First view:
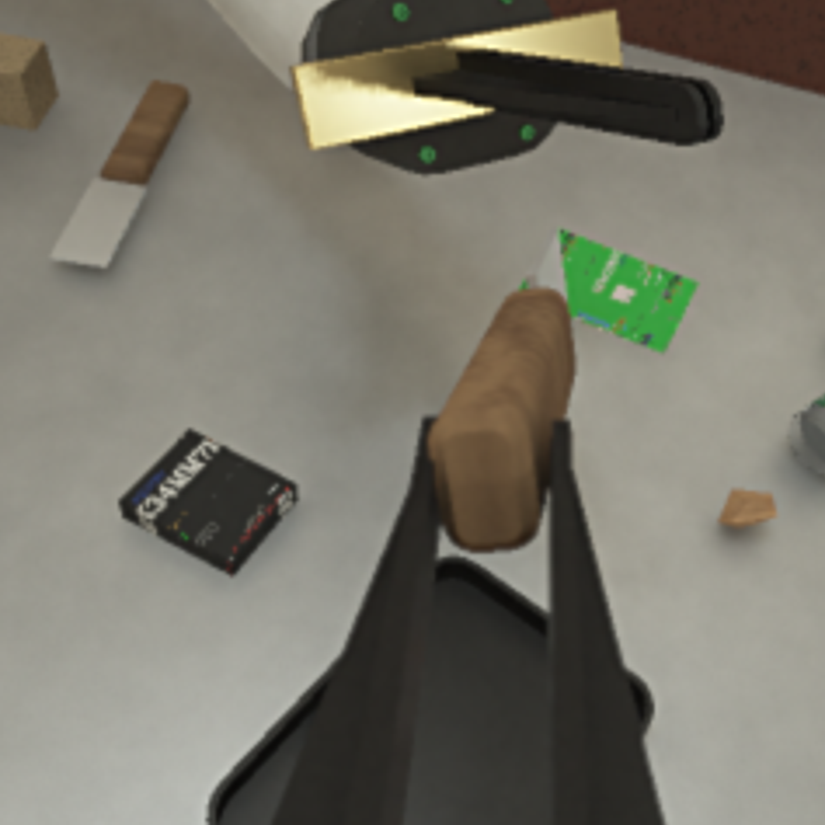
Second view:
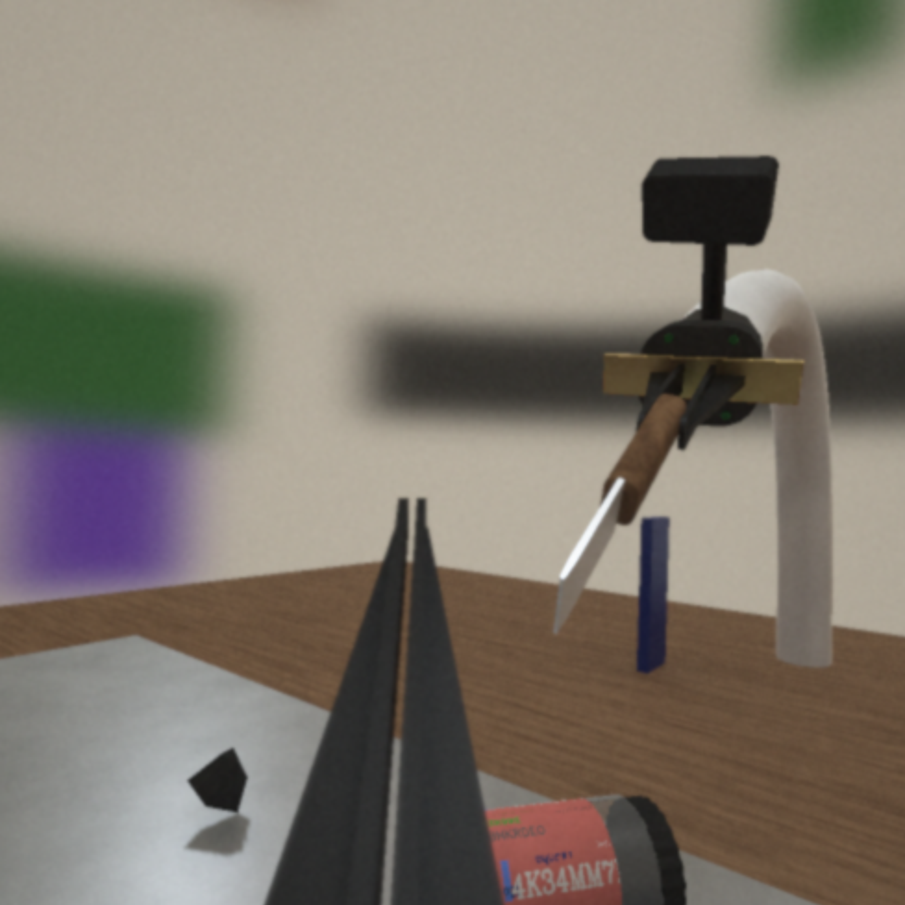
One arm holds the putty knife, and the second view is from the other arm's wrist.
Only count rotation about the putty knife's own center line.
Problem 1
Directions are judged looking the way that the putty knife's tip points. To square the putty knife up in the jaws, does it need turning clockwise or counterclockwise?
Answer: clockwise
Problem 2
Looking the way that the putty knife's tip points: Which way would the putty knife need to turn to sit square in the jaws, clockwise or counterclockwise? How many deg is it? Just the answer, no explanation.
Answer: clockwise, 9°
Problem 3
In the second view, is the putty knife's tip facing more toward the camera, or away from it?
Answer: toward
